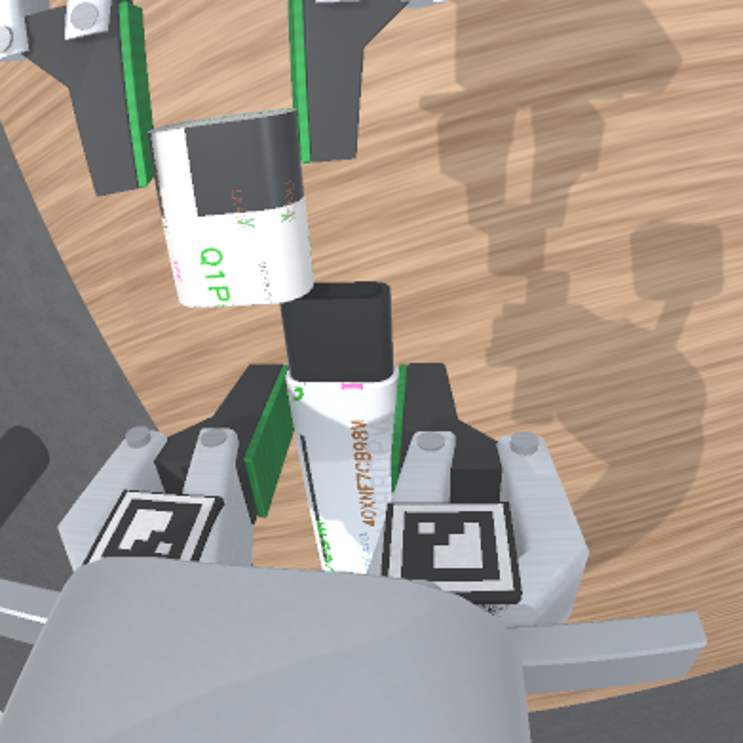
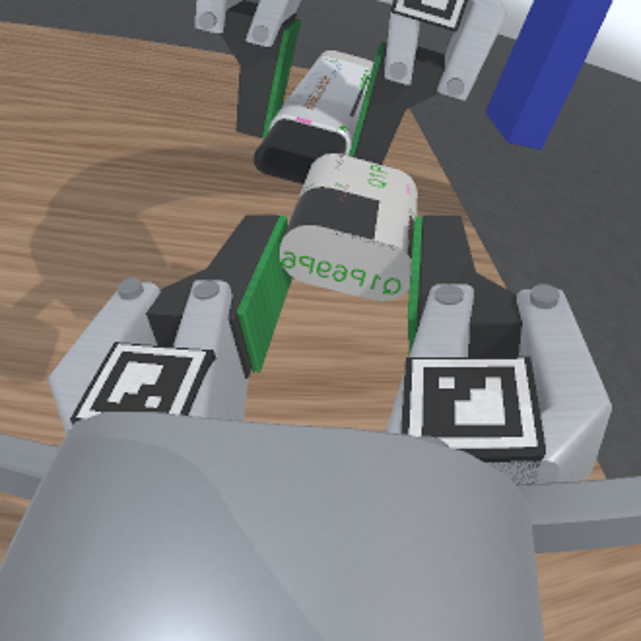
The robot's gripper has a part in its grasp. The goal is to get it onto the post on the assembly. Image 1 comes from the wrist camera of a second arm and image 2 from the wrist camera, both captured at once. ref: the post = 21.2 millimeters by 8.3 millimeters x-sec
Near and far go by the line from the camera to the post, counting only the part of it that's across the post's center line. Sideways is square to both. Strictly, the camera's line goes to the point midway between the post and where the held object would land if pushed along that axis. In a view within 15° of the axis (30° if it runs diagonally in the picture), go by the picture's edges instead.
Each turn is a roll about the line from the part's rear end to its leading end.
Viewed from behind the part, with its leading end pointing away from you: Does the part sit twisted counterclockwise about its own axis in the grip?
no
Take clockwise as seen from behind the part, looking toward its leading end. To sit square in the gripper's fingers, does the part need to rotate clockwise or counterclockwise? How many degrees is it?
18° counterclockwise
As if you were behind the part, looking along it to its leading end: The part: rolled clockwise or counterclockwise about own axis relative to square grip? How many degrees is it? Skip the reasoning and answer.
18° clockwise
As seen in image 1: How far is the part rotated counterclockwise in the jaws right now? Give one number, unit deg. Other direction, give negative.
-18
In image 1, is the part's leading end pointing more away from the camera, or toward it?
away
